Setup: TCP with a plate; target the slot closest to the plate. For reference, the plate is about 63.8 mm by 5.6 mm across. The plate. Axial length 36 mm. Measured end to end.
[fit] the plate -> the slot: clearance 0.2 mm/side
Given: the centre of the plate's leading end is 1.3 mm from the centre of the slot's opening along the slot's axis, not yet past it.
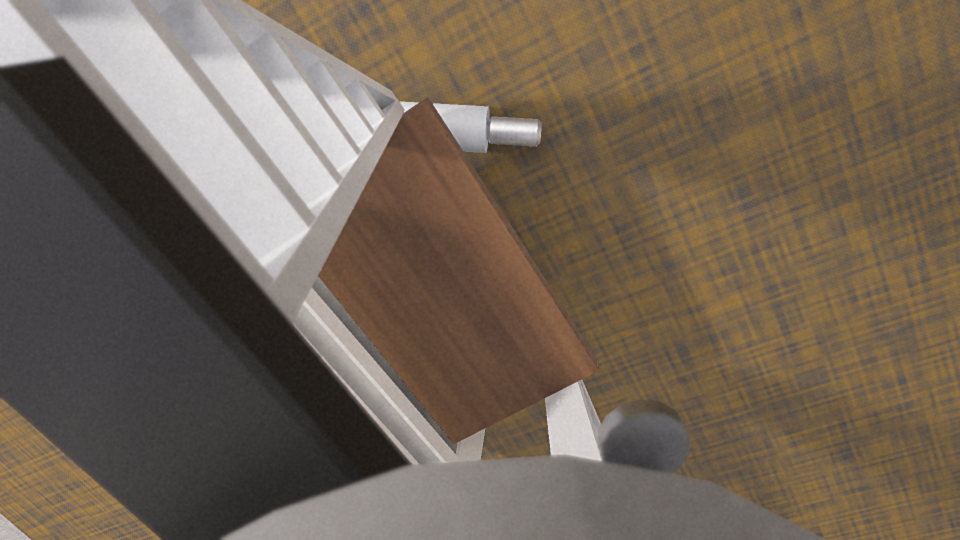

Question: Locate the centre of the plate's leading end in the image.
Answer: (368, 329)

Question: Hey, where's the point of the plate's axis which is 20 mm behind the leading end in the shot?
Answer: (450, 283)

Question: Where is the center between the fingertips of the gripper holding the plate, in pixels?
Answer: (479, 254)

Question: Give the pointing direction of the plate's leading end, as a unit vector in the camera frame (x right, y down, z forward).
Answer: [-0.85, 0.48, 0.22]

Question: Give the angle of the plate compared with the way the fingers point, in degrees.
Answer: 90.0

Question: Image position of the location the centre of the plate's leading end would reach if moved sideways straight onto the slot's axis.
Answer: (376, 338)

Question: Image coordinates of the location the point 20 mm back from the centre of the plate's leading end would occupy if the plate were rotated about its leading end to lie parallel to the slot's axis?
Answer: (447, 287)

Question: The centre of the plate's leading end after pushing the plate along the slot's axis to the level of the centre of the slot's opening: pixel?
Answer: (363, 332)

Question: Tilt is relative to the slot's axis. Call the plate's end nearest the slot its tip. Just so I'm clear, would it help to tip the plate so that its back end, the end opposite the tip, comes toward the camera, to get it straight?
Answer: Yes

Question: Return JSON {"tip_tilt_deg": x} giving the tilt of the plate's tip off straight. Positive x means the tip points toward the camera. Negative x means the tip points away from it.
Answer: {"tip_tilt_deg": 7.8}

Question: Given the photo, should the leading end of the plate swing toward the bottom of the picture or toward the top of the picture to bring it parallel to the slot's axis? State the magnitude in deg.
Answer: 1.5° up

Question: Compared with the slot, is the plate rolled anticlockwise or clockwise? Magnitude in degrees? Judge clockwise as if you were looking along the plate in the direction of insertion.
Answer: 0.3° clockwise

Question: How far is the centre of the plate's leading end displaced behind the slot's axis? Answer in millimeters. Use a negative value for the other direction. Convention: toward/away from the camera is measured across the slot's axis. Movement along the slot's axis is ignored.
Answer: -1

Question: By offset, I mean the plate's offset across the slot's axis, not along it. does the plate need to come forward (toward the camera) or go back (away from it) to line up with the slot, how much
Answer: back, 1 mm

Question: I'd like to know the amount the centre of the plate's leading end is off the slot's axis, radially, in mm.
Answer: 3
